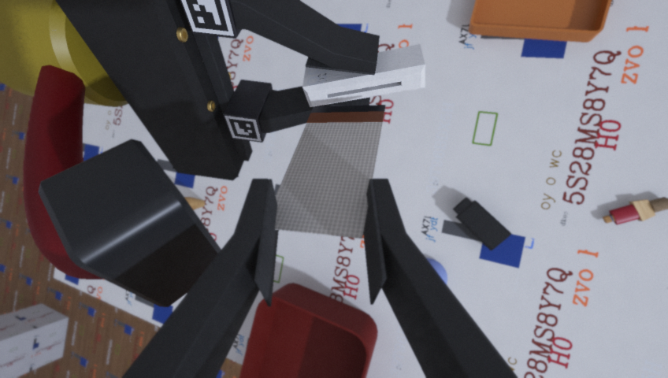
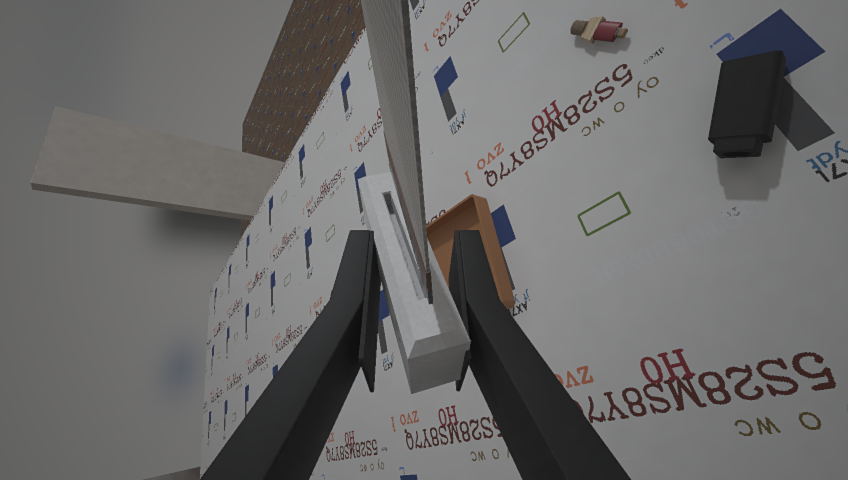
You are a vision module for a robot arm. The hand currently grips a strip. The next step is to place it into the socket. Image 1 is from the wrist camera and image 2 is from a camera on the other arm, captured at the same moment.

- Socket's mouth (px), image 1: (363, 90)
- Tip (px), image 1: (348, 106)
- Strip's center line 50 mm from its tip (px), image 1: (315, 212)
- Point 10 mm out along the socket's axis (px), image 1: (363, 106)
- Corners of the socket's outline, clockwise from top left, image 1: (326, 95), (400, 81), (401, 85), (327, 98)
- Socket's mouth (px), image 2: (402, 238)
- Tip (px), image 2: (409, 229)
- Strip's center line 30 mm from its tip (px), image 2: (385, 66)
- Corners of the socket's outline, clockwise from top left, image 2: (382, 193), (390, 191), (428, 296), (419, 299)
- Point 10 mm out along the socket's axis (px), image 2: (399, 199)
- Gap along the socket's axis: 8 mm
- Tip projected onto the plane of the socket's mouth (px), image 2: (411, 259)
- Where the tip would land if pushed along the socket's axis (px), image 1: (348, 93)
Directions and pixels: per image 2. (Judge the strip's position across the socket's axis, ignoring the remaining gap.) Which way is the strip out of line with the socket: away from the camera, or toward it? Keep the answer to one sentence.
It is out of line toward the camera.
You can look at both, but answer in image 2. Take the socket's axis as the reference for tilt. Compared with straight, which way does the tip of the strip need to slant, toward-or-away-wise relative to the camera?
Toward the camera
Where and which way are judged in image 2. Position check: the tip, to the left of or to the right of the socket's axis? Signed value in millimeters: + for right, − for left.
1
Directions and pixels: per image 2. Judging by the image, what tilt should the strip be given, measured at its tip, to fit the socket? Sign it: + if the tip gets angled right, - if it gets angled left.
-3°
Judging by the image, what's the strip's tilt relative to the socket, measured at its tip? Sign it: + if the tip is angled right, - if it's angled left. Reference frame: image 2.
3°
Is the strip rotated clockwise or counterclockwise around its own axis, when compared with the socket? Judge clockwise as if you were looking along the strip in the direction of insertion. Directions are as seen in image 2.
Clockwise
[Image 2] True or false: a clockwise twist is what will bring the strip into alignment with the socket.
False
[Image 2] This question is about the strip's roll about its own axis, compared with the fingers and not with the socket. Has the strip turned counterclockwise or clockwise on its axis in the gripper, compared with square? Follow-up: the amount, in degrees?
Counterclockwise, 13°
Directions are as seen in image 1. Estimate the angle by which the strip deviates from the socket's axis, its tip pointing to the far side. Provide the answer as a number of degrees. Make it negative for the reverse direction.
3
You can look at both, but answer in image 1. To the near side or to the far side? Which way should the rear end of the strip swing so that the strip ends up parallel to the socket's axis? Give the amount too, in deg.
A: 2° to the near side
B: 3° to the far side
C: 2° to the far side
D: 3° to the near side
B
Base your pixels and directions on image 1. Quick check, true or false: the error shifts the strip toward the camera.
False
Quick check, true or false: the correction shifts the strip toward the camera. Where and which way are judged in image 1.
True
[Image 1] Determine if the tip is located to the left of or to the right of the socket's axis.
Left
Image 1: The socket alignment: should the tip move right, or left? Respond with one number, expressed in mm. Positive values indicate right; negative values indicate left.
6
